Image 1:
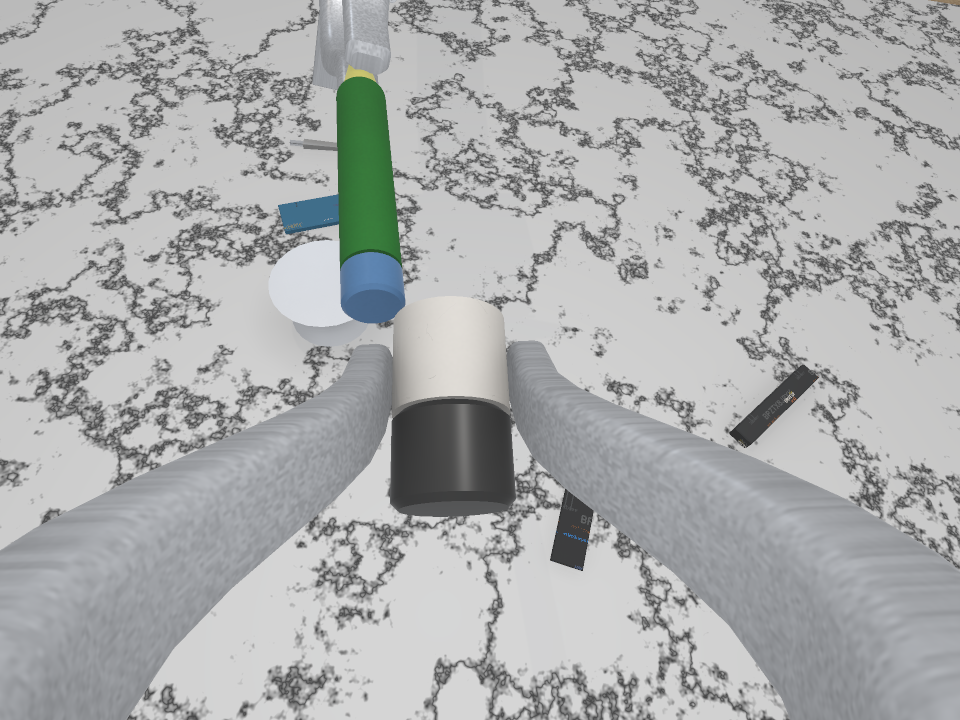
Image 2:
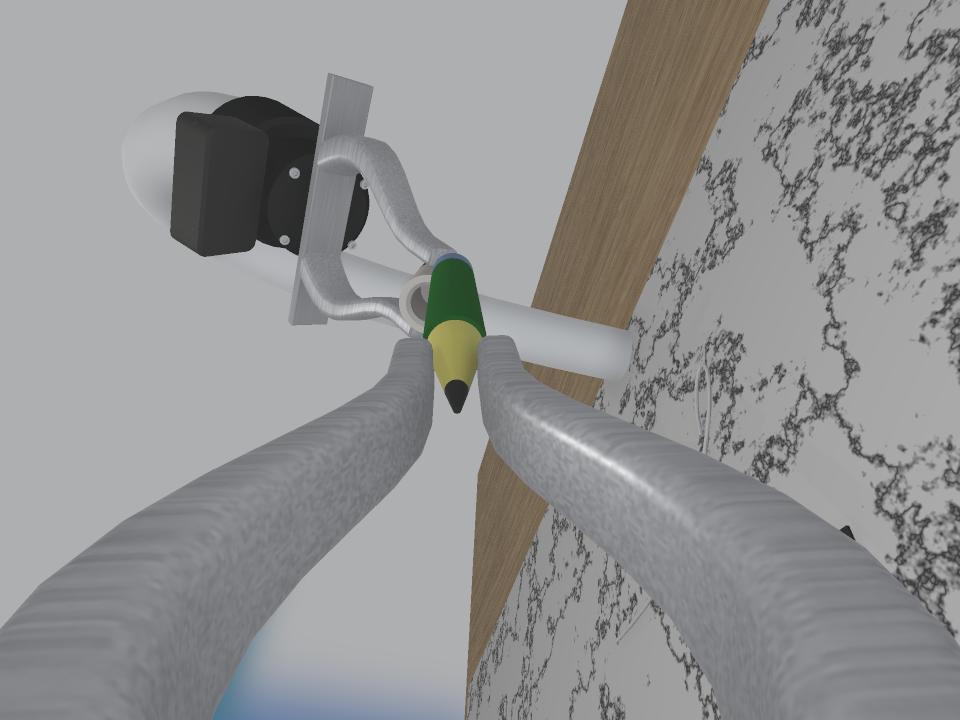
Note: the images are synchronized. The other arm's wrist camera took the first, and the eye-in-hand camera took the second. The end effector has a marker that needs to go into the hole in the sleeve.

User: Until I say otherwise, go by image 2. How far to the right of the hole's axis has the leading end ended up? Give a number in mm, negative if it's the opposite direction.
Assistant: +10.6
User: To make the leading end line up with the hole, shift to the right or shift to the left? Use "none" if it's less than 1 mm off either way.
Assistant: left
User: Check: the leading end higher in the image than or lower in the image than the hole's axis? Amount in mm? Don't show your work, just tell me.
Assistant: 15.1 mm higher
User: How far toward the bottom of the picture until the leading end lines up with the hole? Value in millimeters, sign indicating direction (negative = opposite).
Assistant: +15.1
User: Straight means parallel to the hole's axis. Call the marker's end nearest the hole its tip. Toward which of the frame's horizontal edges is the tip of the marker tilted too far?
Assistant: Toward the bottom edge
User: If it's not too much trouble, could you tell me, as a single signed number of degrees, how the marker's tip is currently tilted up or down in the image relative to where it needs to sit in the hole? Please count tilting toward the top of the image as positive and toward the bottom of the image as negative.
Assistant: -3°
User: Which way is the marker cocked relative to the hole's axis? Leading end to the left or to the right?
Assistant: left
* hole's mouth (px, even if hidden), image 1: [449, 323]
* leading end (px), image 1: [373, 307]
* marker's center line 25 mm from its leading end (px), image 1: [369, 229]
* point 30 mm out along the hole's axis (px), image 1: [446, 212]
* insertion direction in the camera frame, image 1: [0.04, 0.92, -0.38]
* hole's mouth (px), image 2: [429, 305]
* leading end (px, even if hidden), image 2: [452, 273]
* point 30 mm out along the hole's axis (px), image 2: [411, 332]
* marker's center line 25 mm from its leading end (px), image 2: [453, 289]
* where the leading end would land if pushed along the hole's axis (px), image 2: [455, 268]
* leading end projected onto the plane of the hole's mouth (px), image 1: [372, 336]
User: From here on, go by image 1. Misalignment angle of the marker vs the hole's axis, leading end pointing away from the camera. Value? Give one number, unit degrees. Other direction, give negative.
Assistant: -9
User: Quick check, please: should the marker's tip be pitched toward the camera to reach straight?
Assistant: No
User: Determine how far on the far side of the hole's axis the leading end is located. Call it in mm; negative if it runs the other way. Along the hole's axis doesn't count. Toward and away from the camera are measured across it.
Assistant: +7.1
